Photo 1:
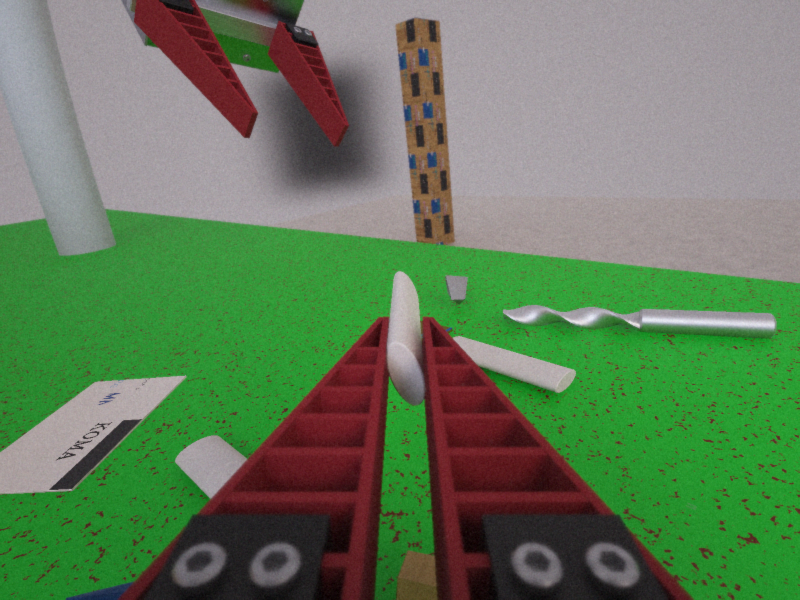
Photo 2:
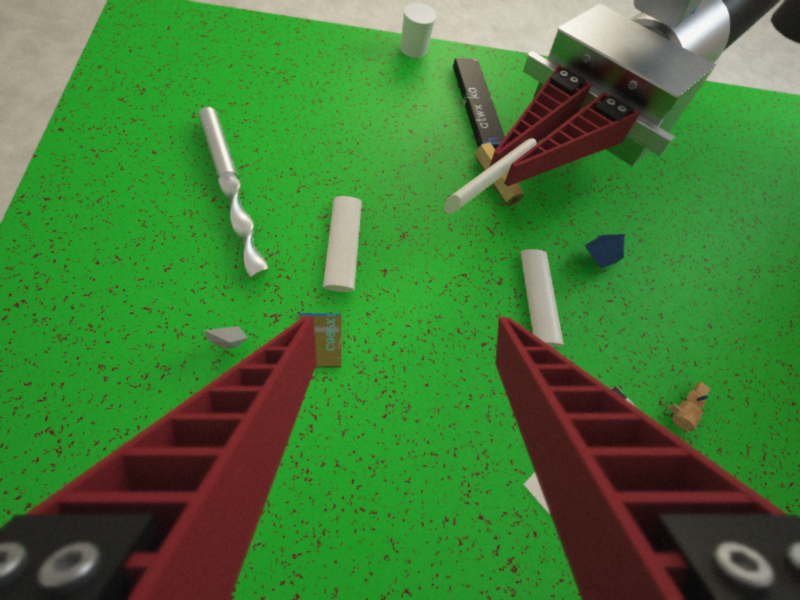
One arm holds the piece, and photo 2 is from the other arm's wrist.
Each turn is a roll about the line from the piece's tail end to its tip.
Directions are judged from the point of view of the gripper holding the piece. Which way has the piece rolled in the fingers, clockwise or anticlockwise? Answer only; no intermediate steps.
anticlockwise
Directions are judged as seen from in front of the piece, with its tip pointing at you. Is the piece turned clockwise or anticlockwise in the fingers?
clockwise
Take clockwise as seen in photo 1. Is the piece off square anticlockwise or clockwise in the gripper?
anticlockwise
